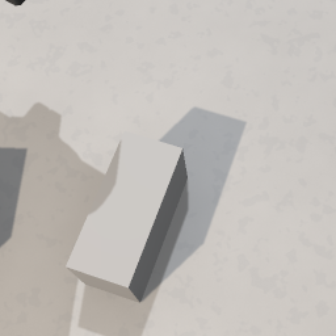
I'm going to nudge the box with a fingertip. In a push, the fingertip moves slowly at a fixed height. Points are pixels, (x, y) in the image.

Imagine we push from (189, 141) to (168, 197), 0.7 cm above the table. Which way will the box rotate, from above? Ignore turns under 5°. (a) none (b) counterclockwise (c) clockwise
c
